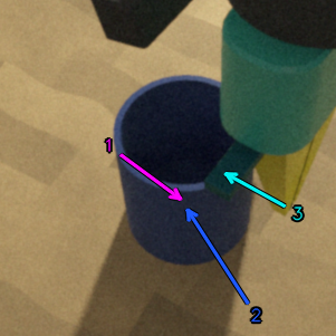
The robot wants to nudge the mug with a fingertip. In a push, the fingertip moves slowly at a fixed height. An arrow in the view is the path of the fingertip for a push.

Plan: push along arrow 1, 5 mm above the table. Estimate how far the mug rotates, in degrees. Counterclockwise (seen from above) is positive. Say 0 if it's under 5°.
12
